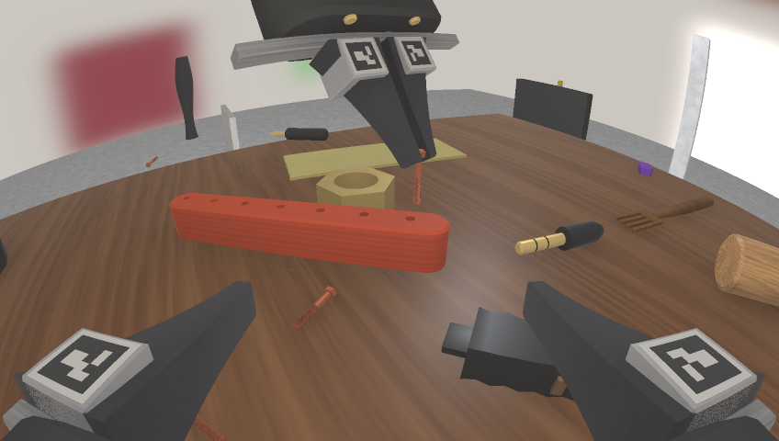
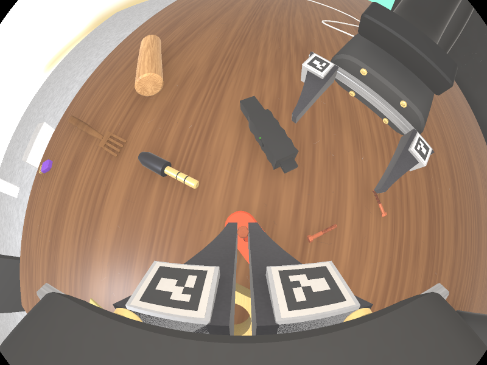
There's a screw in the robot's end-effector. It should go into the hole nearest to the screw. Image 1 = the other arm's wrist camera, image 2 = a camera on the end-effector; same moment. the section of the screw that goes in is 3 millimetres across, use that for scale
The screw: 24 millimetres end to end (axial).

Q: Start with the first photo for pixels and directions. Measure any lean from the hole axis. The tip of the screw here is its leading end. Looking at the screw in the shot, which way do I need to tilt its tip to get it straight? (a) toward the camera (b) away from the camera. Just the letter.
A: a

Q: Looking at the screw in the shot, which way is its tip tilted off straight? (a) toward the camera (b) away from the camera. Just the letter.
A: b

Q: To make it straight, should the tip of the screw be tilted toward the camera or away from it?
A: The tip should be tilted 3° toward the camera.

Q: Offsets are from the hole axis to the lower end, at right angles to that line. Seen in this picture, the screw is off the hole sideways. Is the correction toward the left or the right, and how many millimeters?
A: Toward the left, 2.5 mm

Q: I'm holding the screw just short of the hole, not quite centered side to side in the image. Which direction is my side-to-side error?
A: Rightward.
